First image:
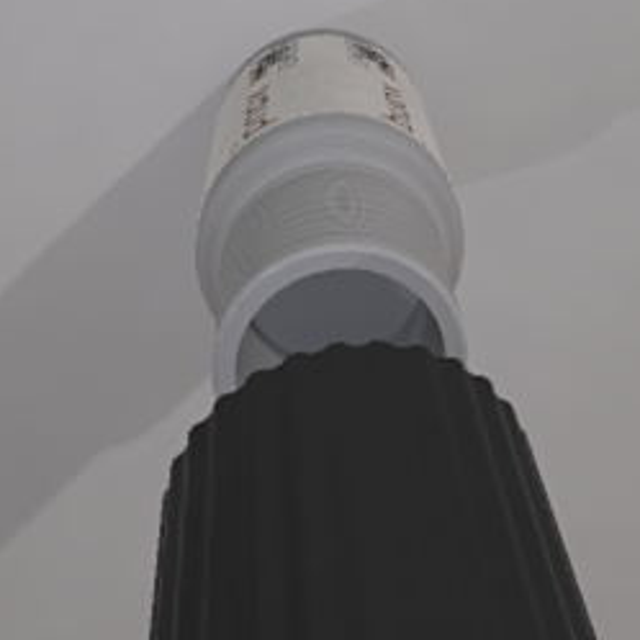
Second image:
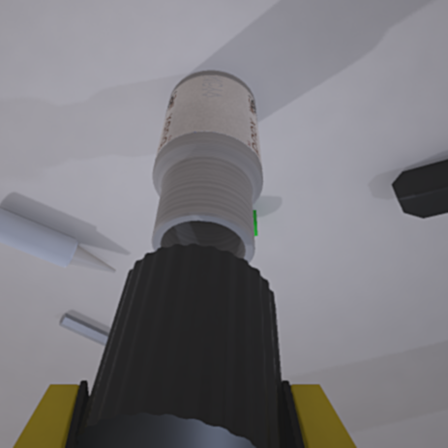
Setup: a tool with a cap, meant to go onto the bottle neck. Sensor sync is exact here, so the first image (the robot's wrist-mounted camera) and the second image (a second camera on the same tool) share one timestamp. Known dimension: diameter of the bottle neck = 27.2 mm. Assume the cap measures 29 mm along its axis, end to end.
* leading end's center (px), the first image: (351, 499)
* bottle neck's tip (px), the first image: (341, 367)
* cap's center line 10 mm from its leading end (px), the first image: (364, 605)
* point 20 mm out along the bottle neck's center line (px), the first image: (354, 517)
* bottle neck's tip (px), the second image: (202, 249)
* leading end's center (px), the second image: (198, 299)
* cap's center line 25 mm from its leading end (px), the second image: (182, 439)
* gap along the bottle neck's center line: 14.6 mm
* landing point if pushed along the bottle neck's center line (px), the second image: (202, 241)
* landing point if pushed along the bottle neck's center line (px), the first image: (342, 392)

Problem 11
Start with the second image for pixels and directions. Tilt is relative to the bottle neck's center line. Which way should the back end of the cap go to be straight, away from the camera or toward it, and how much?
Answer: Away from the camera, 6 degrees.

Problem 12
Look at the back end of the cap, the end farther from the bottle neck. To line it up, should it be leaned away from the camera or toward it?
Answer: Away

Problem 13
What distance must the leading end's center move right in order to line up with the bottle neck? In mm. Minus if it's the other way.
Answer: 0.2

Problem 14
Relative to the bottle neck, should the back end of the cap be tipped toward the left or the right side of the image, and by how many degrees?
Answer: Toward the right side, 2 degrees

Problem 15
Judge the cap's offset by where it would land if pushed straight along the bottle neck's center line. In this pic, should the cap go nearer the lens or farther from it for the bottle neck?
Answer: Farther
